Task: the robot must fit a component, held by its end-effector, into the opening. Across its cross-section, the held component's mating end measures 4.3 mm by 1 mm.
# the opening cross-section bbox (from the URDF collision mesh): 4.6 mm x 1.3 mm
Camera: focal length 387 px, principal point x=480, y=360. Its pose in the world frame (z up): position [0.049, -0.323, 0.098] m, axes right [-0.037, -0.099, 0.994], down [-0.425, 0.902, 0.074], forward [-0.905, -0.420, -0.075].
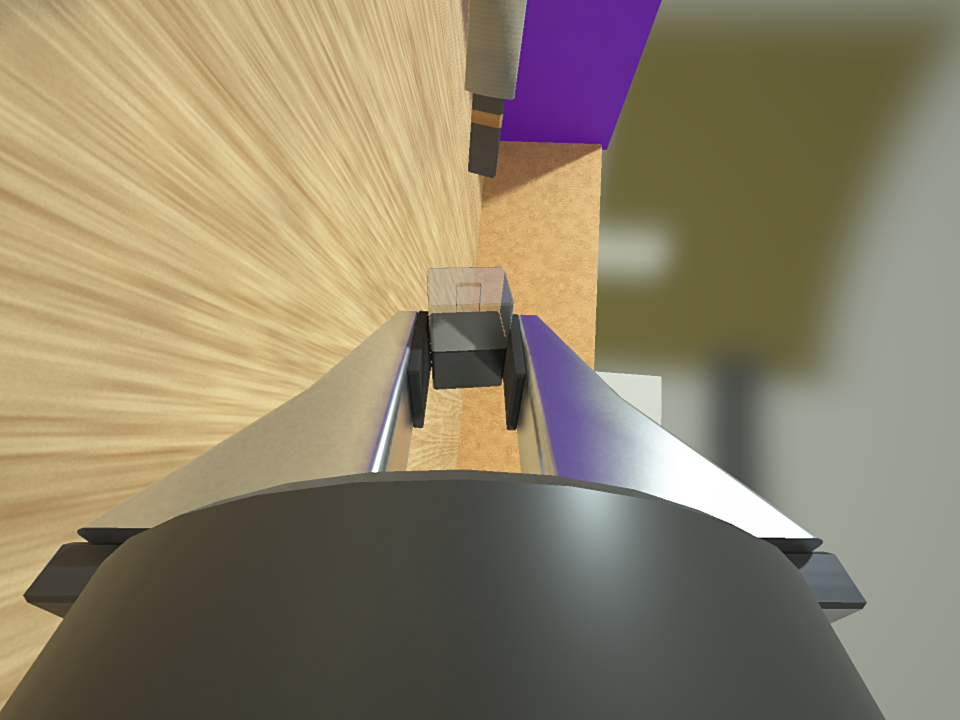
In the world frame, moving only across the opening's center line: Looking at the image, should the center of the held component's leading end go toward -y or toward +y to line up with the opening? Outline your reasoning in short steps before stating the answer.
Move to the right ≈ -1.3 mm, along [-0.08, -0.07, 0.99]
Move further from the camera ≈ -1.4 mm, along [-0.31, -0.95, -0.09]
y: -1.3 × -0.07 + -1.4 × -0.95 = 1.4 mm
=> +y
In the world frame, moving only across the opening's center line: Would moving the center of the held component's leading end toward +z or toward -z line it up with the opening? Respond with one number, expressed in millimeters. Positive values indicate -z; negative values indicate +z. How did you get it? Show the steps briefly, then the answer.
Move to the right ≈ -1.3 mm, along [-0.08, -0.07, 0.99]
Move further from the camera ≈ -1.4 mm, along [-0.31, -0.95, -0.09]
z: -1.3 × 0.99 + -1.4 × -0.09 = -1.2 mm
=> 1.2
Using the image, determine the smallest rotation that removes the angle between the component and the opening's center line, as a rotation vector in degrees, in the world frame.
[0, 2, 2]
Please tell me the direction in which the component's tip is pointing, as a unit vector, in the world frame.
[-0.93, 0.35, -0.09]
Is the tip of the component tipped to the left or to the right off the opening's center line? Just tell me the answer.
Left
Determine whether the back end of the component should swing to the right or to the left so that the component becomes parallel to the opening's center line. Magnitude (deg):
2° left
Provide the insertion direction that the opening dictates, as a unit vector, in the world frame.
[-0.95, 0.32, -0.06]
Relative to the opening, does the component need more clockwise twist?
No.
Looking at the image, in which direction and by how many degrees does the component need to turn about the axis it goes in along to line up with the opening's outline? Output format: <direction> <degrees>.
counterclockwise 31
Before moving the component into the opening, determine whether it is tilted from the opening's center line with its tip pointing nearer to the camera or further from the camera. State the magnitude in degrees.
2° nearer
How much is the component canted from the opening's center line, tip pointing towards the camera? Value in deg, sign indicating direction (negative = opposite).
2
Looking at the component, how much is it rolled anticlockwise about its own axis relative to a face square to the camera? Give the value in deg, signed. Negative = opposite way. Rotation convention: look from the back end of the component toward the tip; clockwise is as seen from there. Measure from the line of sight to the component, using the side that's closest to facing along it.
-23
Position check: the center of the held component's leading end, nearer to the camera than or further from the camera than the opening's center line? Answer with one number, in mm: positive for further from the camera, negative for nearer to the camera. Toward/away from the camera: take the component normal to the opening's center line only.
1.4
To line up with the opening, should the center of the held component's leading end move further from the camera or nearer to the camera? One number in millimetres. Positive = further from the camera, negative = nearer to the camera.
-1.4
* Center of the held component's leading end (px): x=481, y=174
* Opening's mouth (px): x=468, y=284
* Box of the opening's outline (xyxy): [456, 282, 481, 286]
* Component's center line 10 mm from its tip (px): x=488, y=97
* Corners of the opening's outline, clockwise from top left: x=456, y=282, x=480, y=282, x=481, y=286, x=457, y=286
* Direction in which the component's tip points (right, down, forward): [-0.09, 0.70, 0.70]
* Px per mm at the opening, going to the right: 5.3
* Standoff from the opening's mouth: 19.8 mm
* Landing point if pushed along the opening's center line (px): x=475, y=280
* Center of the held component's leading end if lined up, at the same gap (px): x=473, y=177
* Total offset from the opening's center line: 1.9 mm
